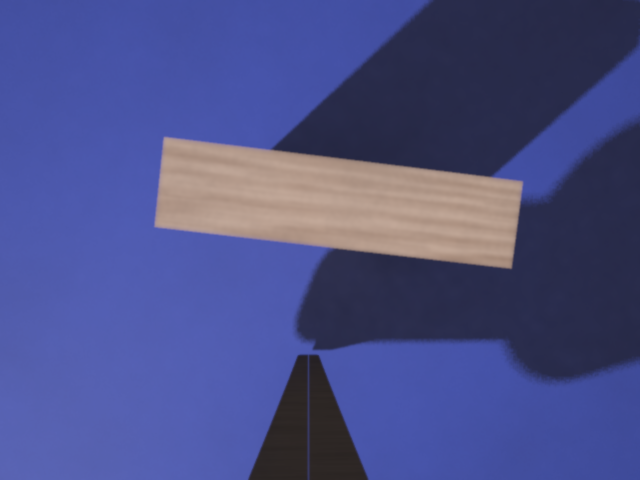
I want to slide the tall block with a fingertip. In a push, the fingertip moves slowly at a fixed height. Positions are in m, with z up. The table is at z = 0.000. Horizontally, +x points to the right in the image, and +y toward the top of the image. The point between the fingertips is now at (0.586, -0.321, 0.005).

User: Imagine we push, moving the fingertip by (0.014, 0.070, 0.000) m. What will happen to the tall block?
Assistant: It slides, and turns counterclockwise by about 40° (seen from above).

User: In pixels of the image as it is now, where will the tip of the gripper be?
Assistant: (349, 150)

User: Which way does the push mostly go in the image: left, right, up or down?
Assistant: up
